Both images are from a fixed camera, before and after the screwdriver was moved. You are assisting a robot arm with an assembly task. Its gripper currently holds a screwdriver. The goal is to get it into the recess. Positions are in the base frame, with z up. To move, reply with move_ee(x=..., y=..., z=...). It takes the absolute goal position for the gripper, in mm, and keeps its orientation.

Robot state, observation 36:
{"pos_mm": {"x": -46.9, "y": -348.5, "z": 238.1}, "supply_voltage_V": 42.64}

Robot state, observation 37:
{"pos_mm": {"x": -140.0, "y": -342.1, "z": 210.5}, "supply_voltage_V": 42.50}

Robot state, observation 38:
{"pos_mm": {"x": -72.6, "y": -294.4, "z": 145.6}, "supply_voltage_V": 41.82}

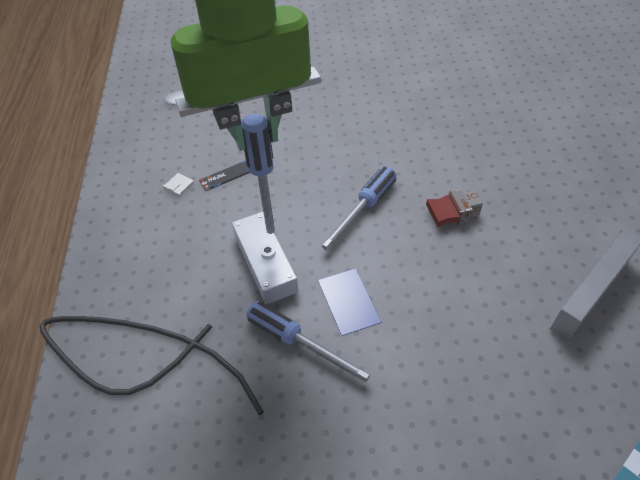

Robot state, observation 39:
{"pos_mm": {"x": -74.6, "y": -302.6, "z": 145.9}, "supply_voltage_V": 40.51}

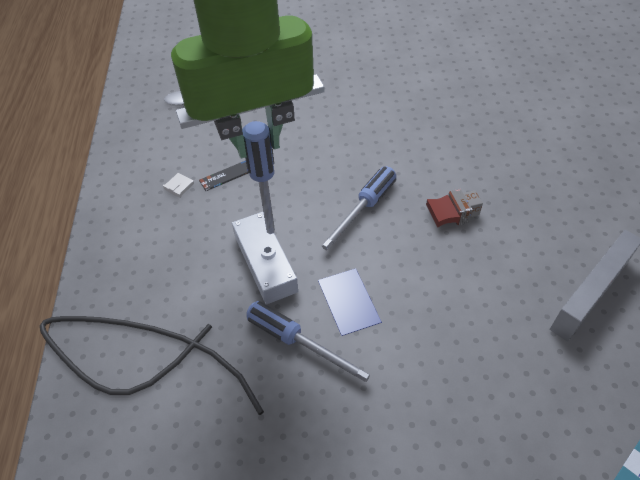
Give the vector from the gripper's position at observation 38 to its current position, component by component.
{"x": -2.0, "y": -8.2, "z": 0.3}

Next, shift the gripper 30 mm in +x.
move_ee(x=-44.6, y=-302.6, z=145.9)
